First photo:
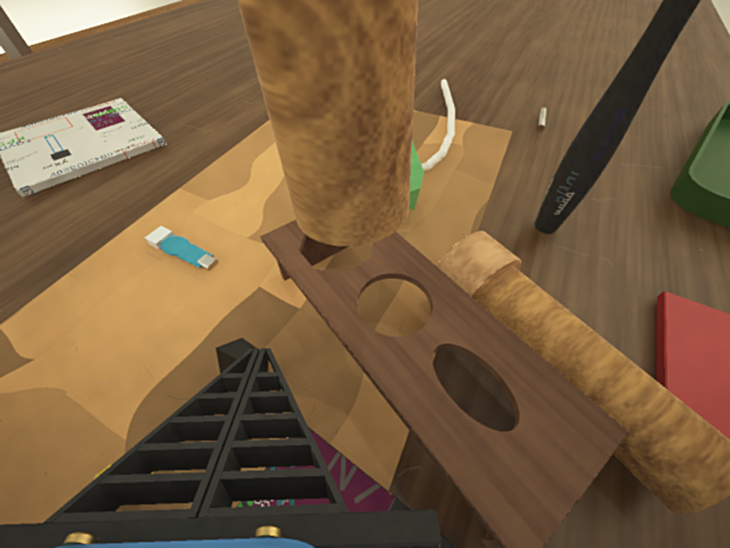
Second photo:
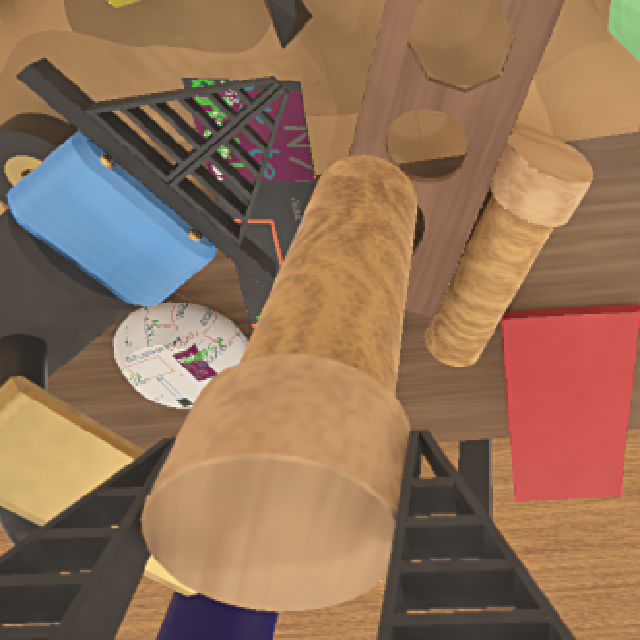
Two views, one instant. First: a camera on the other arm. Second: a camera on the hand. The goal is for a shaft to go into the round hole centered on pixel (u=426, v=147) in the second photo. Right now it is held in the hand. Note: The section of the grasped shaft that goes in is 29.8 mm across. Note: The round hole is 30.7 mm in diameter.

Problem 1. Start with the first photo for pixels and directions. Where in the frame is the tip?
x=352, y=208
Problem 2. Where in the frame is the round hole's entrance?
x=394, y=302
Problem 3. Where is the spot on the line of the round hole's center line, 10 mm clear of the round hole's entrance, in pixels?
x=396, y=288
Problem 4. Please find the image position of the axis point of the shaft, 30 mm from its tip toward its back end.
x=338, y=82
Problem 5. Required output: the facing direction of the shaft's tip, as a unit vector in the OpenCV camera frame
[0.06, 0.68, 0.73]
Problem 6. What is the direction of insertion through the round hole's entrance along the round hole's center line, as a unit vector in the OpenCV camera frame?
[-0.01, 0.62, 0.78]
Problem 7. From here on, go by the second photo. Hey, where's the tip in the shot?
x=366, y=202
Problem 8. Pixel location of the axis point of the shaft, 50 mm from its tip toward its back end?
x=341, y=297
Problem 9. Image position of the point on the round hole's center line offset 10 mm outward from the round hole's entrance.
x=424, y=160
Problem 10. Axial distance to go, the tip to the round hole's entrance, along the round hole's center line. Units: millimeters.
54 mm
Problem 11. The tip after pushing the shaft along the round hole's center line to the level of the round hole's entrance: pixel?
x=388, y=122
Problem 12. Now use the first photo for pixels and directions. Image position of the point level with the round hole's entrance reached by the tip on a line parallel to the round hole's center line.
x=355, y=314
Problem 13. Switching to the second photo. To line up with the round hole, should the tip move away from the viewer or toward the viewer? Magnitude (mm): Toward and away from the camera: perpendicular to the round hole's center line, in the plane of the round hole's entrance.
Away, 6 mm
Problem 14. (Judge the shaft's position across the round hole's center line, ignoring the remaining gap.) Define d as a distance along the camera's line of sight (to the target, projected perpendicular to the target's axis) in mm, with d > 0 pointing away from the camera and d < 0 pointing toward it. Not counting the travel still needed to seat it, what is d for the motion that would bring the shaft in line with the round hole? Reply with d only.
6
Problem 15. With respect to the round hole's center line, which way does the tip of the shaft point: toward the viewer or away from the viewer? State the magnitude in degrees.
Away, 6 degrees
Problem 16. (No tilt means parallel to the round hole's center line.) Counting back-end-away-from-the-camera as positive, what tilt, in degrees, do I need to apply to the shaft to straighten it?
6 degrees
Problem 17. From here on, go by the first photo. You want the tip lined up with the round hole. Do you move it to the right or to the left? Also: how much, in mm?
Right, 15 mm
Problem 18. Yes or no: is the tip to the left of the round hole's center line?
Yes
